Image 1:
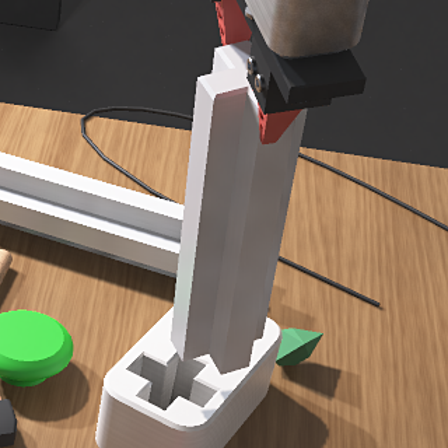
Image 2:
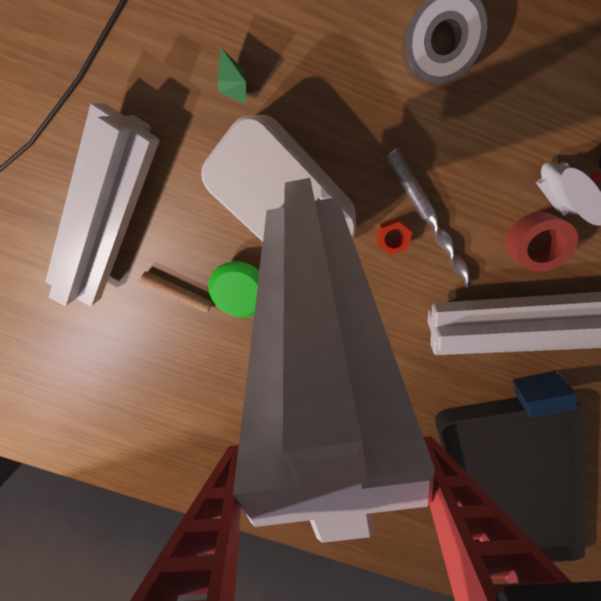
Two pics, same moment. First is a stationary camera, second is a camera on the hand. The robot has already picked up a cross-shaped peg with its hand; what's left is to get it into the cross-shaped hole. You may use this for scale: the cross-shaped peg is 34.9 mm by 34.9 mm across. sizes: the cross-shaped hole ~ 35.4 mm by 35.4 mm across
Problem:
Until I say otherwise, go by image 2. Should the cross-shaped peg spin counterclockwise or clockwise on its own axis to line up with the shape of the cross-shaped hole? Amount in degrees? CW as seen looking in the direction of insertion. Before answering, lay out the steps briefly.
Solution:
Across its tip, its midline runs from [271, 220] to [336, 208]
Matched to the cross-shaped hole, that would run from [282, 236] to [327, 190]
So it's rolled about 36° clockwise
Answer: Counterclockwise, 36 deg
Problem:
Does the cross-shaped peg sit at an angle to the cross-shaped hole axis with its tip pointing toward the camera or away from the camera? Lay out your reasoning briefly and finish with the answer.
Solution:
Tip at [303, 214]
50 mm back along its center line: [309, 265]
If it were straight, that would be at [289, 250]
The difference has a component of 8.2 px away from the camera
At about 2.48 px/mm, that's 8.2 / 2.48 = 3.3 mm
Its rear end leans asin(3.3 / 50) = 4° that way, so its tip points toward the camera
Answer: Toward
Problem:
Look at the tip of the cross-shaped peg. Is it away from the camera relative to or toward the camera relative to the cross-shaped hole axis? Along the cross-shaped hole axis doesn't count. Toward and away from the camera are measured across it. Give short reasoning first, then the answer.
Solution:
Image 2: tip at [303, 214], cross-shaped hole at [304, 228]
Image 1: tip at [216, 340], cross-shaped hole at [173, 379]
Let g be the gap along the axis, d the offset away from image 2's camera, and s the offset to the right in image 2
s ≈ -3.1 mm
In image 2 it looks -6.4 mm out along the axis: 0.31 g + 0.95 d + 0.02 s = -6.4
In image 1 it looks 18.7 mm out along the axis: 0.75 g - 0.03 d - 0.66 s = 18.7
Solving: g = 21.7 mm, d = -13.7 mm
Answer: Toward
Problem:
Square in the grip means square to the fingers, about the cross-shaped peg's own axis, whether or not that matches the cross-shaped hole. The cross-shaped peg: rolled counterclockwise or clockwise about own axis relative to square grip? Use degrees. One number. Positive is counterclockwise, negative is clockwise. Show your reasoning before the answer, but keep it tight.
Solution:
Across its tip, its midline runs from [271, 220] to [336, 208]
Square in the fingers, that would run from [271, 215] to [336, 213]
So it's rolled about 9° counterclockwise
Answer: +9
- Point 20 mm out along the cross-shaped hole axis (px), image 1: [180, 342]
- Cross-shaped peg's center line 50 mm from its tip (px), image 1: [228, 255]
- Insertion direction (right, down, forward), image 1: [-0.06, 0.75, 0.66]
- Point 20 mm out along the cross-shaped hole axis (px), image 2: [300, 240]
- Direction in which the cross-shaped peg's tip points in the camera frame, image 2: [-0.04, -0.59, 0.81]
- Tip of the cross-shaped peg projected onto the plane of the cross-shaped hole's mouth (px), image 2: [308, 203]
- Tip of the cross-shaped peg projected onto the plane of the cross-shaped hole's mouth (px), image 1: [206, 379]
